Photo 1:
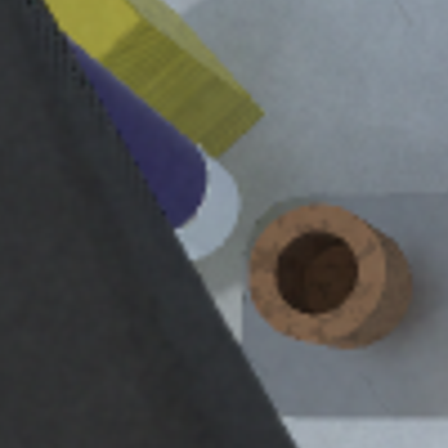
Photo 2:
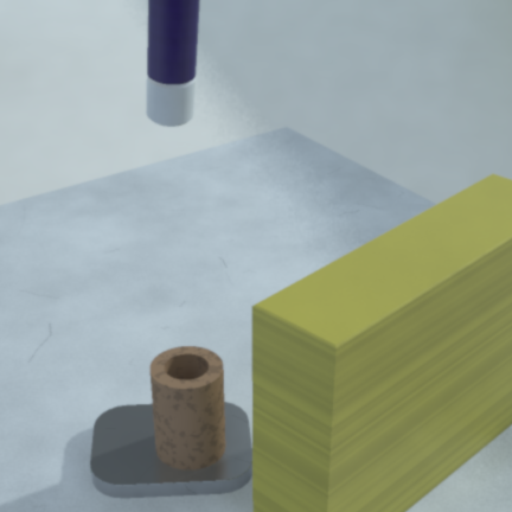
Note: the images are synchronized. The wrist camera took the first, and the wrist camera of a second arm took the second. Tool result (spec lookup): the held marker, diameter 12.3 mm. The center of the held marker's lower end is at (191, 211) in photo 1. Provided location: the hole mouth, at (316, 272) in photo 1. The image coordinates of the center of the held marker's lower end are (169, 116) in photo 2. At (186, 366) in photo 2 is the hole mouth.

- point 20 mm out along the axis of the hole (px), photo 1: (290, 262)
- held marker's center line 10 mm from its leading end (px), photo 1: (160, 188)
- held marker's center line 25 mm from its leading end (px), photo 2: (173, 22)
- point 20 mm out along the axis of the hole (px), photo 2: (183, 310)
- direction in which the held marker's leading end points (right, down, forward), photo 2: [-0.05, 0.75, 0.66]
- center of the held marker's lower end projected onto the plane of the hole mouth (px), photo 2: (183, 368)
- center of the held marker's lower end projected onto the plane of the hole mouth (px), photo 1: (322, 268)
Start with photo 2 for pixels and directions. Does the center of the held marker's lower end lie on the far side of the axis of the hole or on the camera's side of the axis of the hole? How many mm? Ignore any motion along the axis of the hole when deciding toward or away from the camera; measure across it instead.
camera's side, 0.6 mm
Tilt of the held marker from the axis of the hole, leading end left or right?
left
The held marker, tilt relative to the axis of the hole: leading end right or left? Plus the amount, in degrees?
left, 4.7°
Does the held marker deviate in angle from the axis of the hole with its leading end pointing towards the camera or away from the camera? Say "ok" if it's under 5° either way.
away
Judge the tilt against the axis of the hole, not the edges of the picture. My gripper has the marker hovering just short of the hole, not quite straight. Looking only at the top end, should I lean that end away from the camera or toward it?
Away from the camera.
